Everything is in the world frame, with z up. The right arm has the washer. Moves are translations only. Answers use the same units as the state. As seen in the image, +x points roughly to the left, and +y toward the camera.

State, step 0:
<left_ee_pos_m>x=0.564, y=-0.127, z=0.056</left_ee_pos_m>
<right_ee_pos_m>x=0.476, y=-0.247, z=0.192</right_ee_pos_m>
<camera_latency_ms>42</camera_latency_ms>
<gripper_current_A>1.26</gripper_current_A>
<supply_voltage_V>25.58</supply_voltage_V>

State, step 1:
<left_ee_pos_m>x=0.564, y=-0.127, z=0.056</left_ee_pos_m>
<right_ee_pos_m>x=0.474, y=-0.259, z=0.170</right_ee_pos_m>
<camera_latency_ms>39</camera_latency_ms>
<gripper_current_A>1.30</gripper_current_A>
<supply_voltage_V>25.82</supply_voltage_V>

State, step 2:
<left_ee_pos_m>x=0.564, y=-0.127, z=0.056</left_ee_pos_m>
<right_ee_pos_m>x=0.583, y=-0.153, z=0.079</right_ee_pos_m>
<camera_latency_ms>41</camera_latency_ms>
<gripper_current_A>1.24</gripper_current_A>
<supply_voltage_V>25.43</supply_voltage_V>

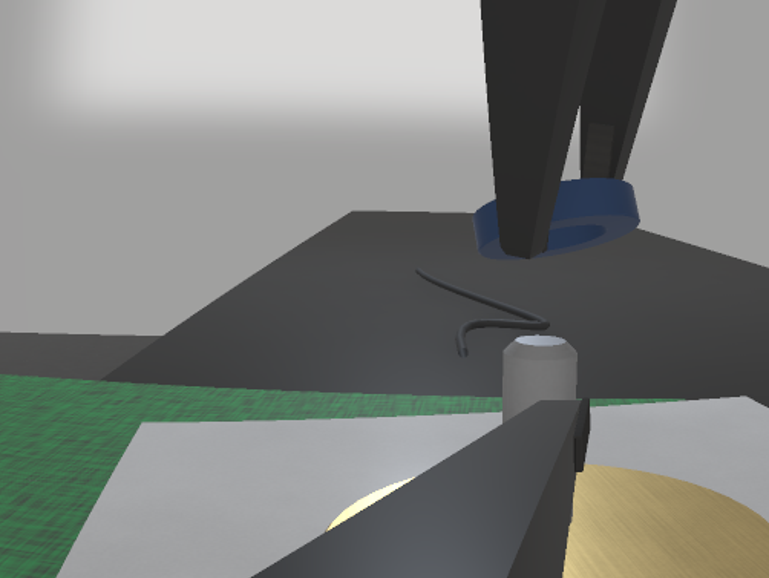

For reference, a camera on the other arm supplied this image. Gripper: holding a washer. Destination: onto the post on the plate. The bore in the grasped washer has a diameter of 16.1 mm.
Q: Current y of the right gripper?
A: -0.153 m
